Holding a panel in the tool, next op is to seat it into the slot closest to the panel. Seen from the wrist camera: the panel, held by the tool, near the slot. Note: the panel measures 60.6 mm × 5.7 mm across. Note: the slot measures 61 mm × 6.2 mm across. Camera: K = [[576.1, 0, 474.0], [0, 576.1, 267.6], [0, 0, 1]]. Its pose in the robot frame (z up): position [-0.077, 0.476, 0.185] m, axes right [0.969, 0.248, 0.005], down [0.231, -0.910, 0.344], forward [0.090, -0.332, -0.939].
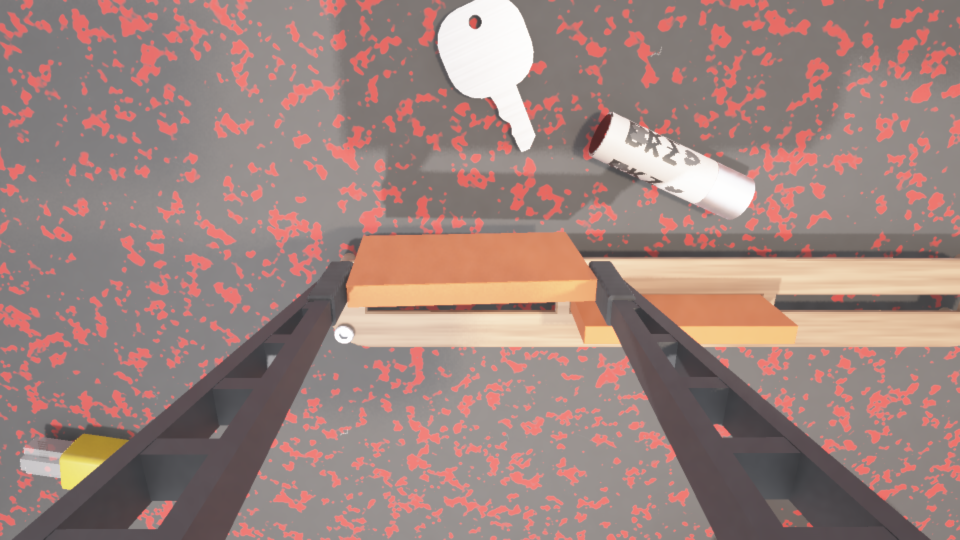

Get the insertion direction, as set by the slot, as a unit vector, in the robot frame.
[0.00, 0.00, -1.00]
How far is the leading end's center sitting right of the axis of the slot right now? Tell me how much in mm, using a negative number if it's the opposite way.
+0.6
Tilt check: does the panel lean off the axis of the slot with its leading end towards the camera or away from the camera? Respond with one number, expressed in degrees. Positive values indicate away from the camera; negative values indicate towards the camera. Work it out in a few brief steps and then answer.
If it were straight, the panel would be seen about 18° from end-on
It's seen about 20° from end-on
Its rear end leans 20 - 18 = 2° away from the camera, so its leading end points towards the camera
So: -2
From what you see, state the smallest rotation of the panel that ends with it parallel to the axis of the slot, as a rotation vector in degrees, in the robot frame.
[-1, -4, 0]
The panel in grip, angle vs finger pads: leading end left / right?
left
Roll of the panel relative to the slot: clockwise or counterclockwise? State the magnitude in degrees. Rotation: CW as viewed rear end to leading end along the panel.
0°
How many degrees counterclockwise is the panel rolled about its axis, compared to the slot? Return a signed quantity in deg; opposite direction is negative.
0
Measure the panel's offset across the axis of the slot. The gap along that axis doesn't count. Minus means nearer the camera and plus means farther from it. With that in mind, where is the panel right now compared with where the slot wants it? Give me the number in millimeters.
-21.7 mm
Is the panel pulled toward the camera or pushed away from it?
pulled
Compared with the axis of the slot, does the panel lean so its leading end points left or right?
left
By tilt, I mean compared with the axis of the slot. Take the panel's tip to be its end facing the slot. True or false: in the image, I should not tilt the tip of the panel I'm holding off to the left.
True
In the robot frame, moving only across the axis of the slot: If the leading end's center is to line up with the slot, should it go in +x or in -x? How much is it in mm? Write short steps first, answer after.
Move right ≈ -0.6 mm, along [0.98, 0.21, 0.00]
Move away from the camera ≈ 21.7 mm, along [0.21, -0.98, 0.00]
x: -0.6 × 0.98 + 21.7 × 0.21 = 4.0 mm
So: 4.0 mm +x
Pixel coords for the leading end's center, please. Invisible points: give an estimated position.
x=465, y=242
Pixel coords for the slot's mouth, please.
x=461, y=303
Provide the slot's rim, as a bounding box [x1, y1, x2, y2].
[365, 294, 556, 312]
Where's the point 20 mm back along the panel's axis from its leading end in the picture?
x=469, y=267
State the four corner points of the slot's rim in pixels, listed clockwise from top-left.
x=365, y=294, x=556, y=294, x=555, y=312, x=366, y=312
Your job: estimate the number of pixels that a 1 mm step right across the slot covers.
3.1
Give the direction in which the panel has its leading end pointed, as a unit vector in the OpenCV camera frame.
[-0.07, -0.37, 0.93]
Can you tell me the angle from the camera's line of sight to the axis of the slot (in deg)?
24
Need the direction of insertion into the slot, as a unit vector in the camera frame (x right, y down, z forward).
[-0.01, -0.34, 0.94]
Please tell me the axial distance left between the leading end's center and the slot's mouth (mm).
3.8
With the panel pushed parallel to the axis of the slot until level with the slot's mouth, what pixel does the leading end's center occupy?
x=465, y=239
